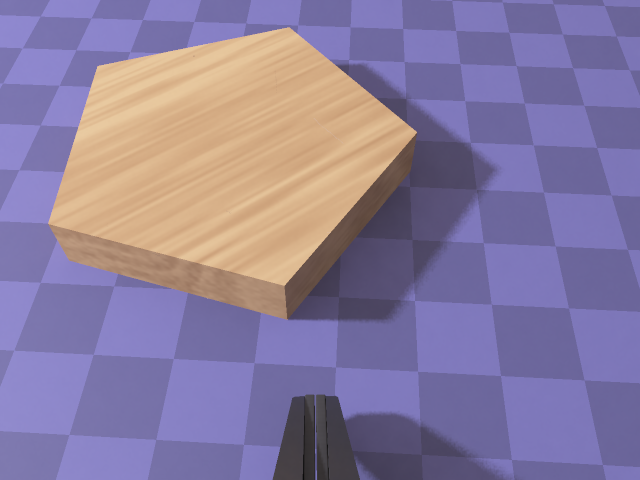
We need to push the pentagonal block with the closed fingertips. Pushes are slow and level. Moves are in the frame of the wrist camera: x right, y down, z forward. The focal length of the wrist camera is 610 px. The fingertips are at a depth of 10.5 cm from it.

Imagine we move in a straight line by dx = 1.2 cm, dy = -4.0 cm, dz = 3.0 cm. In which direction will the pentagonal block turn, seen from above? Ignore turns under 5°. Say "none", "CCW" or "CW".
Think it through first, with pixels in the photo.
The push goes from (315, 406) to (370, 188).
In the photo, it goes mostly up.
The center of mass is at (232, 154).
The push's line passes right of the center of mass.
Pushing up, right of the center of mass, turns it counterclockwise.
Answer: CCW
